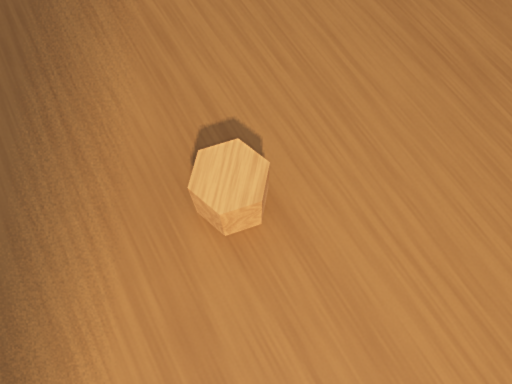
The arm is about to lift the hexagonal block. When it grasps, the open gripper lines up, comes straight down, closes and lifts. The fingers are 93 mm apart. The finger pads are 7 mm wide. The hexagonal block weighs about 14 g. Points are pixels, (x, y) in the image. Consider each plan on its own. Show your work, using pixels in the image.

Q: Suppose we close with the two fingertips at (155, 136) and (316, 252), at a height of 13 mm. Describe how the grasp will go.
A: Way in: clear.
The fingers overlap it by 15 mm from their tips.
Width at the pads: 35 mm
Once gripped, the pads press on it head-on.
Weight: about 14 g
Center of mass: (231, 188), 1 mm horizontally from the middle of where it's gripped
The pads can hold that.
Answer: It's held firmly, and lifts cleanly.

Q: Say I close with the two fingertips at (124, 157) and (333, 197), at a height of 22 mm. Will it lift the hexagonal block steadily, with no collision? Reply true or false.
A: Way in: clear.
The fingers overlap it by 6 mm from their tips.
Width at the pads: 30 mm
Once gripped, the pads press on it head-on.
Weight: about 14 g
Center of mass: (231, 188), 2 mm horizontally from the middle of where it's gripped
The pads can hold that.
Answer: true

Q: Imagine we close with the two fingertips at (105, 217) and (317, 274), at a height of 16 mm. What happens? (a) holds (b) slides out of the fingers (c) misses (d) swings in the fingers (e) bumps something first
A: Way in: clear.
Between the pads: nothing. They close 7 mm to the side of it.
Answer: c
